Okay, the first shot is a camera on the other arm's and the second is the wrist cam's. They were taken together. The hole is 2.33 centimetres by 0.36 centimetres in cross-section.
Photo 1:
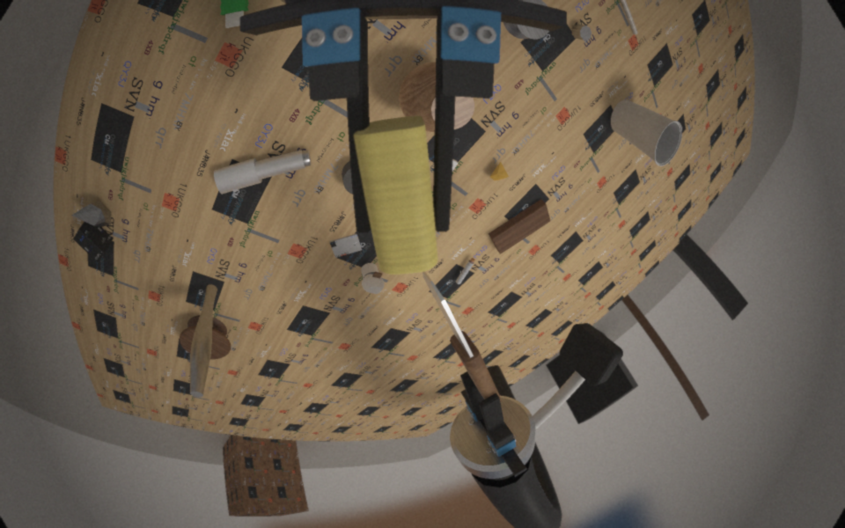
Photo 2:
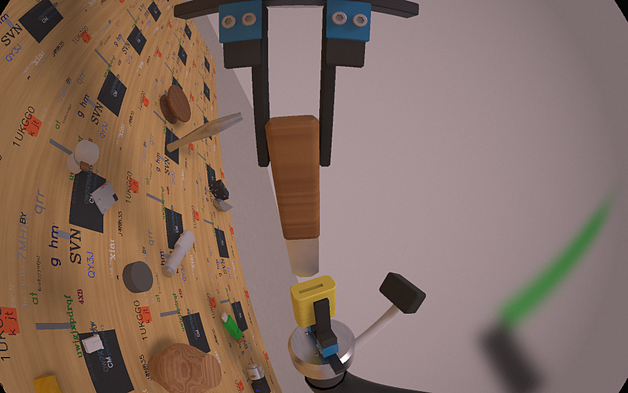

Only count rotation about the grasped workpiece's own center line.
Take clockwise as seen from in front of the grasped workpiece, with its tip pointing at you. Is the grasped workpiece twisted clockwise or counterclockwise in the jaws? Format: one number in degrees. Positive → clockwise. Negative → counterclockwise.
1
